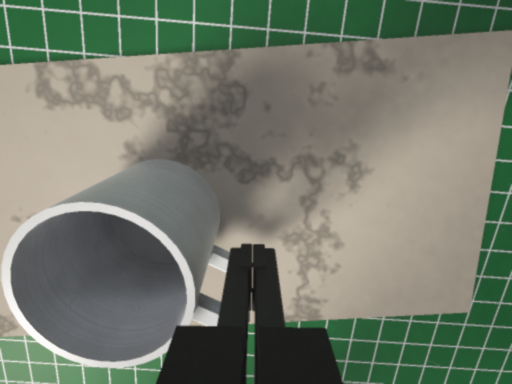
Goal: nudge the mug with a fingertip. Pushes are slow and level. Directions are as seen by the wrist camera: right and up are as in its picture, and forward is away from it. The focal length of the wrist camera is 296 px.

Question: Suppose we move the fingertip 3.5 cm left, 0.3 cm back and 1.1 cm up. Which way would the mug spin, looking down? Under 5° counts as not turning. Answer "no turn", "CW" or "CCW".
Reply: CCW
